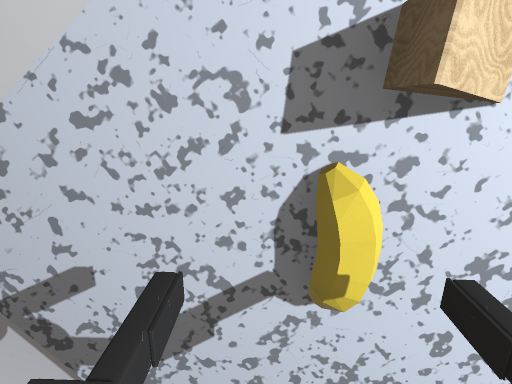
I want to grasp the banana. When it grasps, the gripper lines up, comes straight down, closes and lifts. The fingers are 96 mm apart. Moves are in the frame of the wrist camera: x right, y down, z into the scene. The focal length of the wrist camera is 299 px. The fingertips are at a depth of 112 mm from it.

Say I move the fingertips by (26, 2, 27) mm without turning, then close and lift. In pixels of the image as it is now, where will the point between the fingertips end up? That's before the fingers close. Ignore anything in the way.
(356, 273)

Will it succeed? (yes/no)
no

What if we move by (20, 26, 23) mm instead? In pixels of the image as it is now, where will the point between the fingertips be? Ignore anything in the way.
(347, 329)

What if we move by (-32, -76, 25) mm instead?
(231, 105)

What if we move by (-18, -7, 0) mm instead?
(264, 271)

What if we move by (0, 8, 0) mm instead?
(311, 310)

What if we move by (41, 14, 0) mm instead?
(420, 325)

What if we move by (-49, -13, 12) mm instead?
(187, 247)
